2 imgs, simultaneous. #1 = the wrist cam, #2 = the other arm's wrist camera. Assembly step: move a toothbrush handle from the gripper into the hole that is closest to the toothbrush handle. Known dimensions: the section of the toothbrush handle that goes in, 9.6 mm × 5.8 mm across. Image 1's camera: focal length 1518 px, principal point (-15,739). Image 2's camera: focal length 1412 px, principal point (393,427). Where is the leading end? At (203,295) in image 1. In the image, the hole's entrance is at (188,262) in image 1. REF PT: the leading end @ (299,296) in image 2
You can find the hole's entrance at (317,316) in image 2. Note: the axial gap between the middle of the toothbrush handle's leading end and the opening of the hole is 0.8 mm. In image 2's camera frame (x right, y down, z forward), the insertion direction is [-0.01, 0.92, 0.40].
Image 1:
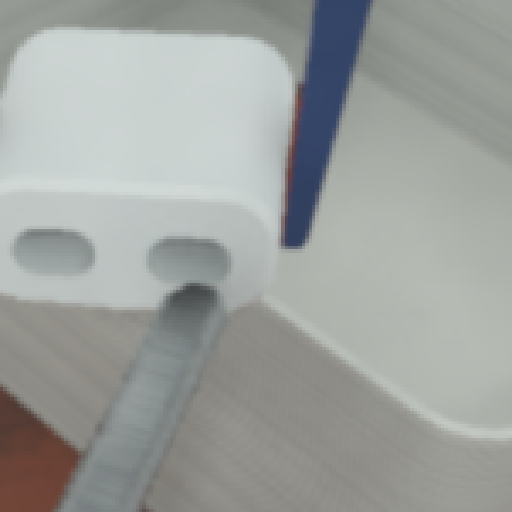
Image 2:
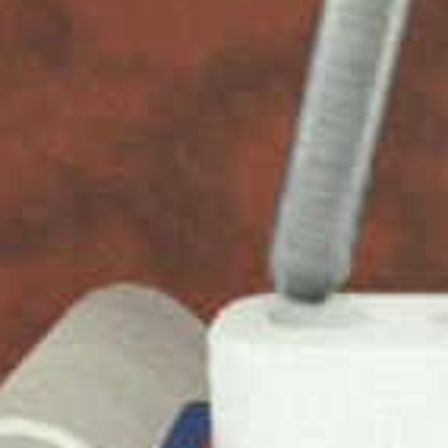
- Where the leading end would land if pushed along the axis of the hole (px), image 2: (299,303)
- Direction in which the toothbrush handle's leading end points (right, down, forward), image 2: [-0.24, 0.89, 0.38]
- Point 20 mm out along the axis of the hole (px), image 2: (316,133)
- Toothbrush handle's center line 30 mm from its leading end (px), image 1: (130,443)
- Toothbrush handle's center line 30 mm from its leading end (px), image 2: (361,27)
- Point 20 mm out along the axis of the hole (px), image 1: (175,362)
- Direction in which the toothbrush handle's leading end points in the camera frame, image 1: [0.37, -0.77, 0.51]
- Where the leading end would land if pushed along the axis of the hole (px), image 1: (203,291)
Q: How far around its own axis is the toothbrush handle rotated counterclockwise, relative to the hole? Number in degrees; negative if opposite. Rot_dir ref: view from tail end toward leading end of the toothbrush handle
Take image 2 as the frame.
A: -4
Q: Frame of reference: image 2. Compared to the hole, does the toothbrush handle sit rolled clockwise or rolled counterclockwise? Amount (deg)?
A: Clockwise, 4°
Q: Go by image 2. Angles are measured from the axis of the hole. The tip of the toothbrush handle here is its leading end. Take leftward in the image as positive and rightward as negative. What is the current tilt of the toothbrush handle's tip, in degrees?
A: 13°
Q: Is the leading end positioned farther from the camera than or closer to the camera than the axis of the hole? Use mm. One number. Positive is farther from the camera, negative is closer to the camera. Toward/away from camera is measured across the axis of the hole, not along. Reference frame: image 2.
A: 4.8
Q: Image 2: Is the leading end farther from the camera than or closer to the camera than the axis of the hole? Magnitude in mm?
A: Farther, 4.8 mm
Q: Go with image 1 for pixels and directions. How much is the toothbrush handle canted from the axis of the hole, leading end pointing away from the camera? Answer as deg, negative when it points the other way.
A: -1
